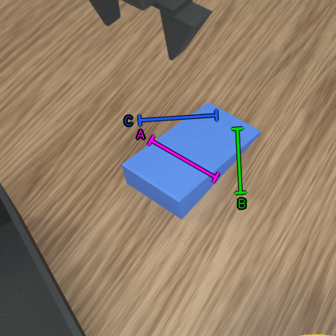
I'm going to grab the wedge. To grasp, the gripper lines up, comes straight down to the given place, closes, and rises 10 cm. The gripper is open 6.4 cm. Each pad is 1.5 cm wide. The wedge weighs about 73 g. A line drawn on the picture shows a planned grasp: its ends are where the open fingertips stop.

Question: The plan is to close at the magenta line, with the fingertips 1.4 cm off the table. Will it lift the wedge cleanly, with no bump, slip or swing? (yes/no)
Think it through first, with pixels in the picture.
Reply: Open fingertips: [151, 140] and [215, 177]
Way in: clear.
The fingers overlap it by 0.5 cm from their tips.
Width at the pads: 5.5 cm
Once gripped, the pads press on it head-on.
Weight: about 73 g
Center of mass: [184, 162], 0.1 cm horizontally from the middle of where it's gripped
The pads can hold that.
Answer: yes
